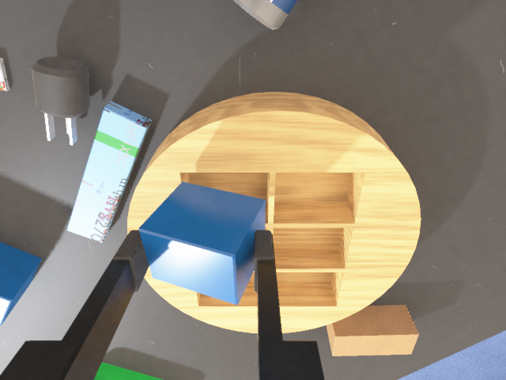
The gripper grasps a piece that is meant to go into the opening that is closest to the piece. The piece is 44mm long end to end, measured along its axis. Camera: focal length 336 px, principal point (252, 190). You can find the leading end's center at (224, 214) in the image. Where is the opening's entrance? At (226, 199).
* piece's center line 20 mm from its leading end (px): (209, 236)
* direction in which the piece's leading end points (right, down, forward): [0.35, -0.56, 0.75]
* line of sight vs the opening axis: 35 degrees
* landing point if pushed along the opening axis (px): (226, 201)
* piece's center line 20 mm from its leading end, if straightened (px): (222, 237)

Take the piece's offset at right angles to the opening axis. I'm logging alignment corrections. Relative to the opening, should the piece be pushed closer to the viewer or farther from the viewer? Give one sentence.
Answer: It should be pushed closer to the viewer.

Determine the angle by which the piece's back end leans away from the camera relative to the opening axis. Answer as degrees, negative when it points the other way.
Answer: +6

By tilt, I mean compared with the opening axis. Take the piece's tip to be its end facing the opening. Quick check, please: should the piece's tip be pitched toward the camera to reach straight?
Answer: No

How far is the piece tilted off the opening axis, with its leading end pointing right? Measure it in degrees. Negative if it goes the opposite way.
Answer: +20

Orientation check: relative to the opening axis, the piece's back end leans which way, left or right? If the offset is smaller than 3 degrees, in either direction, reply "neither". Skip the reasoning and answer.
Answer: left
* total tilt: 20 degrees
